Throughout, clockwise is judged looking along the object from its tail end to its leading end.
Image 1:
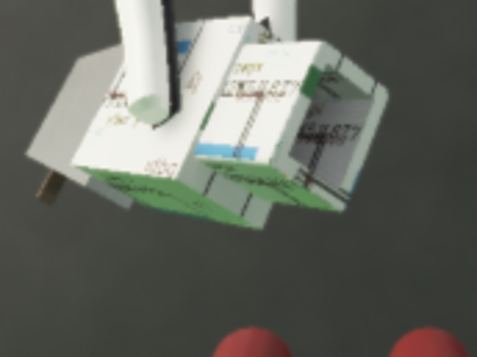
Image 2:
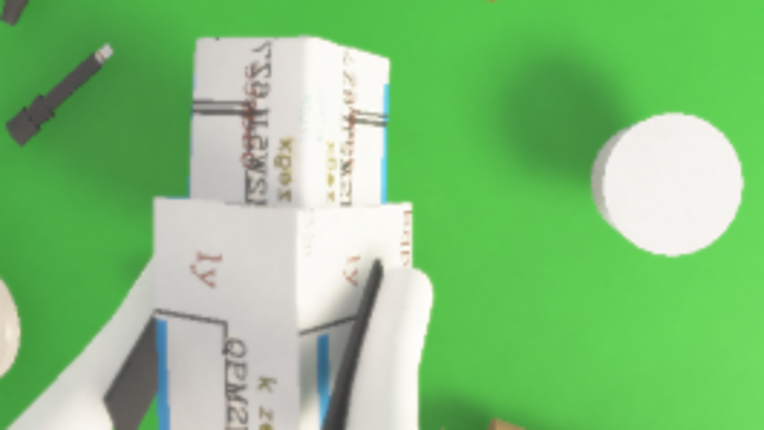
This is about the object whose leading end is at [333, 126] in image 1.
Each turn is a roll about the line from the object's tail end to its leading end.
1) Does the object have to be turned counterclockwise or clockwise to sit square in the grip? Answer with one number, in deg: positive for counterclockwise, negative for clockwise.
-13
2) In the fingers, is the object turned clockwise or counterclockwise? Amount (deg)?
Counterclockwise, 13°
